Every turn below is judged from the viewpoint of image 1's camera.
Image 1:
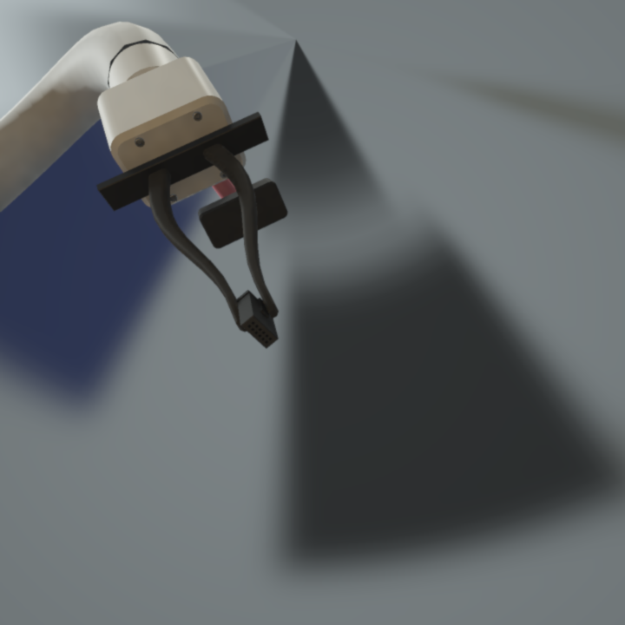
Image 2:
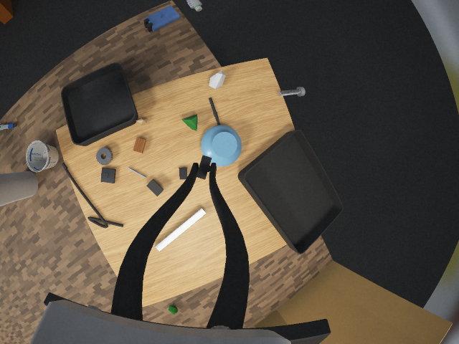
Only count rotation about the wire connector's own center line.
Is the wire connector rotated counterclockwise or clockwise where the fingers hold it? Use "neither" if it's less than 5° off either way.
Counterclockwise
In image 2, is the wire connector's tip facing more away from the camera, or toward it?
Away
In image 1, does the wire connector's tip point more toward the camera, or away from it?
Toward
